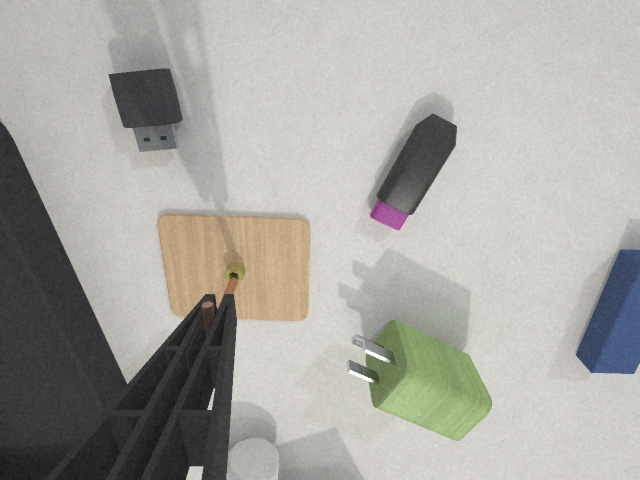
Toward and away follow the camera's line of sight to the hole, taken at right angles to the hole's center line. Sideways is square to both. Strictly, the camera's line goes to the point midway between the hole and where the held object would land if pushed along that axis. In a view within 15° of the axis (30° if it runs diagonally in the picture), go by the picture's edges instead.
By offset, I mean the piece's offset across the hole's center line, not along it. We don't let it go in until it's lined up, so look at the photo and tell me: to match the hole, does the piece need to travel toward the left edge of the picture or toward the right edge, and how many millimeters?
Toward the left edge, 1 mm
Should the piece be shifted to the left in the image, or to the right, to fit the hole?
It should be shifted to the left.
